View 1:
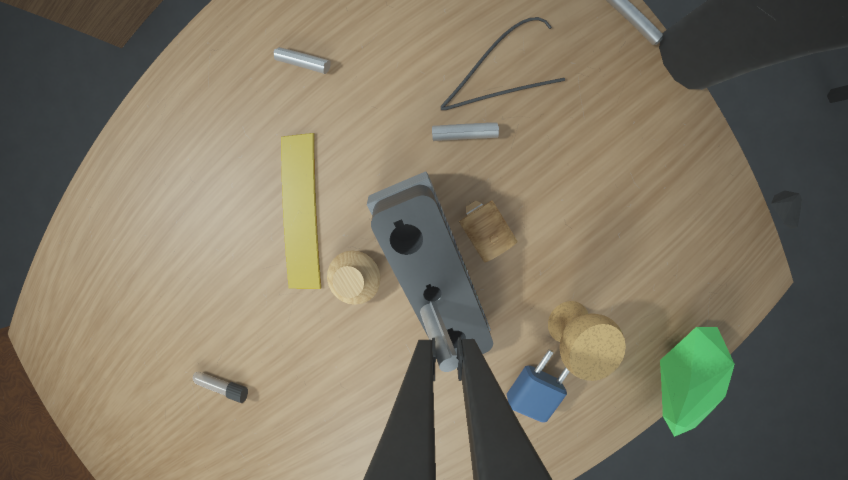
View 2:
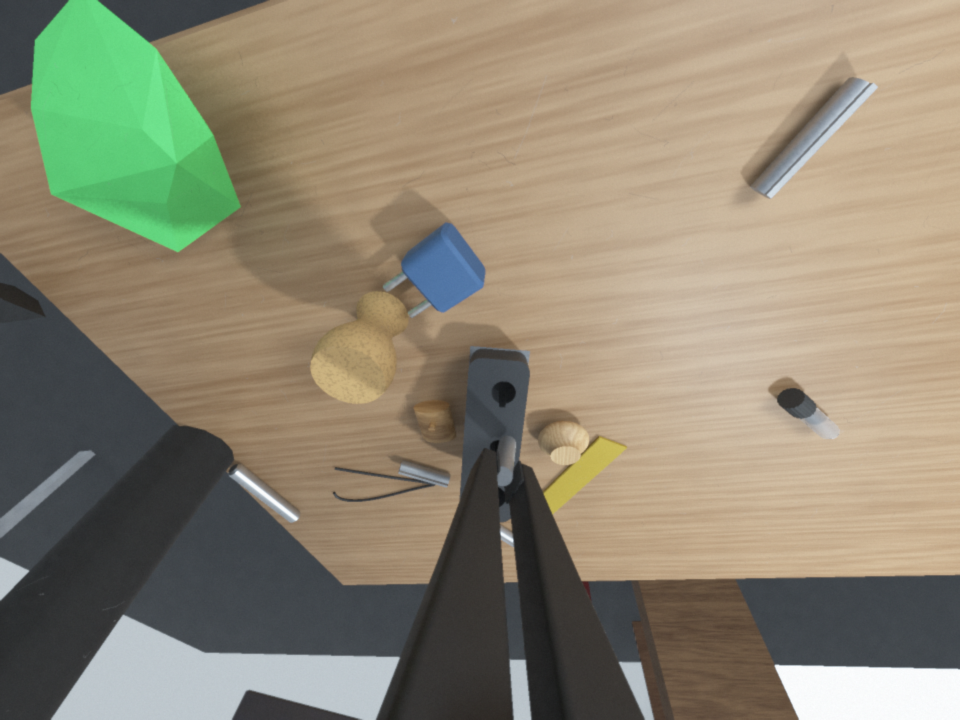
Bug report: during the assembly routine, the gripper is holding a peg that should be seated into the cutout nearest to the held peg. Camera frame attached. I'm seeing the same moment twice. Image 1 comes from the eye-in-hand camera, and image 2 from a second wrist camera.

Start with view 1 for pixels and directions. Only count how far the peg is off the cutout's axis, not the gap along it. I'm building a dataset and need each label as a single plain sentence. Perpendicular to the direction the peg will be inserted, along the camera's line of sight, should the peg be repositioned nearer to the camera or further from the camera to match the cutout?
It should be repositioned nearer to the camera.

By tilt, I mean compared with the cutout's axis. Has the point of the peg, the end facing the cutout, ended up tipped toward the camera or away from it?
Toward the camera

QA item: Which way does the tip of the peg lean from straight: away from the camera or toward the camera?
The tip leans 6.9° toward the camera.

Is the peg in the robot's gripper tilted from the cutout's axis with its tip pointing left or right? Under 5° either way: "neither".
left

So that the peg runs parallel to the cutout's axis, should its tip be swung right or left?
right

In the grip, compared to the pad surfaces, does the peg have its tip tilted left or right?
left

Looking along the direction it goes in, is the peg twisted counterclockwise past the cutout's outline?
No.
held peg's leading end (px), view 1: (428, 310)
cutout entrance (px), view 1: (432, 294)
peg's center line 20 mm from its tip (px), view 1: (438, 334)
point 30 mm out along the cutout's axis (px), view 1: (438, 326)
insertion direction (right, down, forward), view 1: [-0.07, -0.41, 0.91]
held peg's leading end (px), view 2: (507, 443)
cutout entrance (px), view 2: (497, 447)
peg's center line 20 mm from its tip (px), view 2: (505, 457)
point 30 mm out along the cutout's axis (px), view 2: (498, 478)
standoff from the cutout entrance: 5 mm
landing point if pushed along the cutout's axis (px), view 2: (507, 439)
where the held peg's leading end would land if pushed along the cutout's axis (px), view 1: (428, 305)

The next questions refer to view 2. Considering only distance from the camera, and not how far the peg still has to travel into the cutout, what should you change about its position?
Move it farther from the camera

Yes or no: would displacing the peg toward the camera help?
No

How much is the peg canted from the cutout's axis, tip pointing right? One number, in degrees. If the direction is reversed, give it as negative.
5.2
